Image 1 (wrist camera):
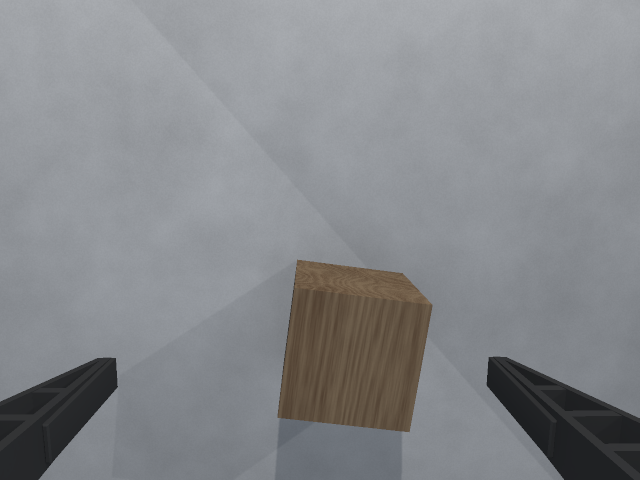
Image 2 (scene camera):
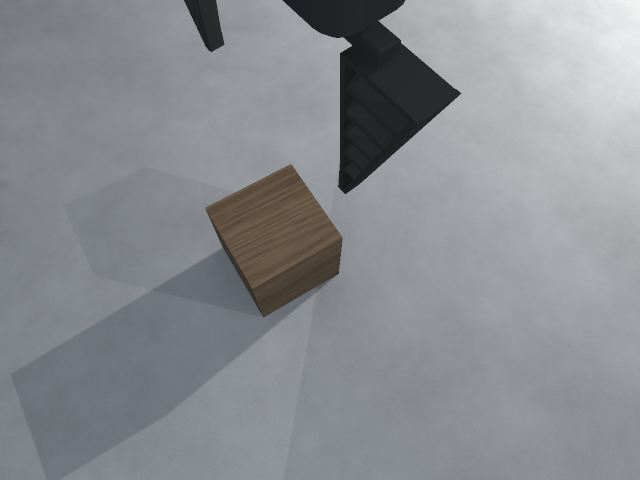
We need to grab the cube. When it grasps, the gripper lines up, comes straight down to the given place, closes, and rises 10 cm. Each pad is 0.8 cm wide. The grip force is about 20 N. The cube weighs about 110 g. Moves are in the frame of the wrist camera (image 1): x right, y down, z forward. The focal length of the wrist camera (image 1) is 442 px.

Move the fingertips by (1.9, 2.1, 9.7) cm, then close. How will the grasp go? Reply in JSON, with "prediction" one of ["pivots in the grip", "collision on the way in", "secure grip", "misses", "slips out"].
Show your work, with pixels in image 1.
Open fingertips: (247, 356) and (450, 355)
Their height above the table: 2.2 cm
Way in: clear.
The fingers overlap it by 3.4 cm from their tips.
Width at the pads: 5.6 cm
Once gripped, the pads press on it about 5° from head-on.
Weight: about 110 g
Center of mass: (347, 336), 1.2 cm horizontally from the middle of where it's gripped
The pads can hold that.
Answer: {"prediction": "secure grip"}

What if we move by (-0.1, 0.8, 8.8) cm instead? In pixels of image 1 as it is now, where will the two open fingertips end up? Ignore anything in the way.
(202, 332) and (415, 332)

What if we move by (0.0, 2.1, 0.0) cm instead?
(117, 449) and (487, 446)
